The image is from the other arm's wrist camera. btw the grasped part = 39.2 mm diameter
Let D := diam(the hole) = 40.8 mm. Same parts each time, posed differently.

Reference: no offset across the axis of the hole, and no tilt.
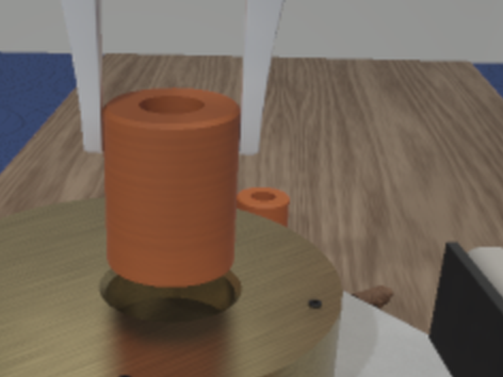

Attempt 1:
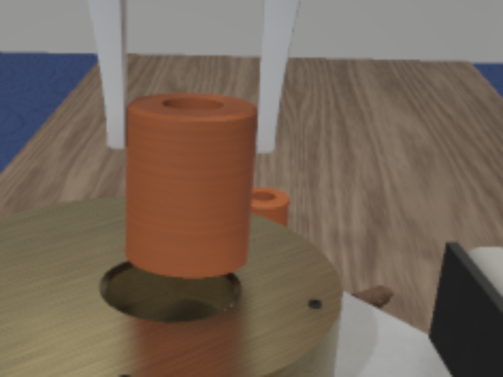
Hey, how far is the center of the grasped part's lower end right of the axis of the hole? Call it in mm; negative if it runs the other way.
5.0

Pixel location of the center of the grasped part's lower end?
[186, 253]

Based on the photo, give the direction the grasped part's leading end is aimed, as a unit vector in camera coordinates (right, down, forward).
[-0.01, 0.94, 0.35]

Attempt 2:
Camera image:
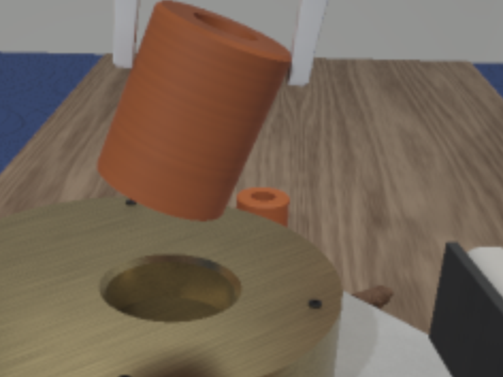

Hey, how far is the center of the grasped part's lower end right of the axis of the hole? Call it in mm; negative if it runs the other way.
-2.9

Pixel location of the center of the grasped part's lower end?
[160, 186]

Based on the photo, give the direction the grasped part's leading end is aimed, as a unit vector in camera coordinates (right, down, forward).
[-0.34, 0.85, 0.41]

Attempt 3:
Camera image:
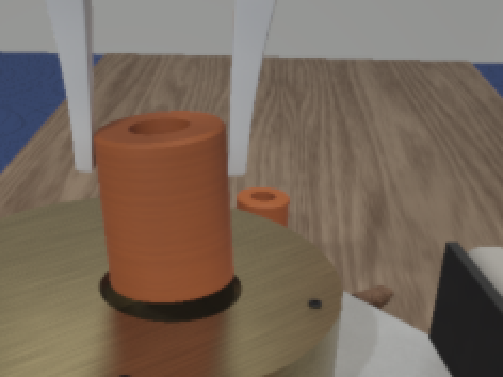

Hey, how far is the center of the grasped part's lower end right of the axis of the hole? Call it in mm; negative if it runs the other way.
0.5

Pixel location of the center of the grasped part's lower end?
[171, 274]

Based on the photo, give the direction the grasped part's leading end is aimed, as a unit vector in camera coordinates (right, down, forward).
[0.10, 0.92, 0.37]

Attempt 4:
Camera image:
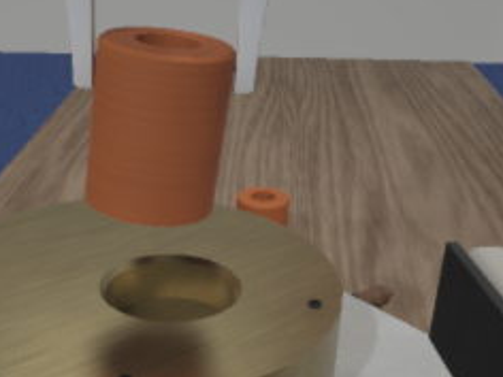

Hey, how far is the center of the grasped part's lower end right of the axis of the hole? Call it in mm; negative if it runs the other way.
-6.6

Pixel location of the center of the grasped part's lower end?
[148, 199]

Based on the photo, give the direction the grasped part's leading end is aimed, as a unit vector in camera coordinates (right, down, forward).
[-0.10, 0.90, 0.43]

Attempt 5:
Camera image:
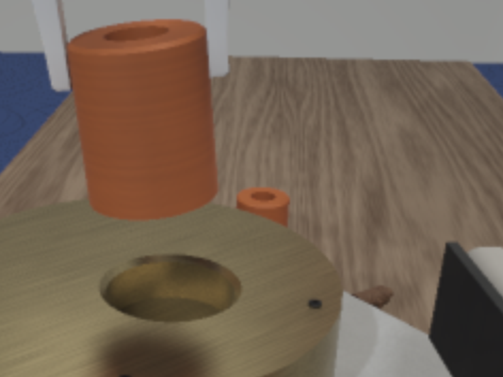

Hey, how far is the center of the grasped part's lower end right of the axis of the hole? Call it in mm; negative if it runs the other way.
-5.2

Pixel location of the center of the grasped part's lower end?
[153, 193]

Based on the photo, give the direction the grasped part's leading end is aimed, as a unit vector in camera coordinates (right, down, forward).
[0.11, 0.90, 0.42]

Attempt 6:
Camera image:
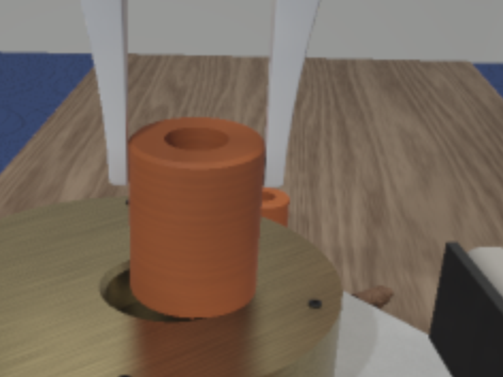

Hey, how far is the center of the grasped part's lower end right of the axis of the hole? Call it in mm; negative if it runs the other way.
7.2

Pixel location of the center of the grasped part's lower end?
[193, 283]

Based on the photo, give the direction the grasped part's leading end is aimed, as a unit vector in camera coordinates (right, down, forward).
[0.02, 0.88, 0.47]
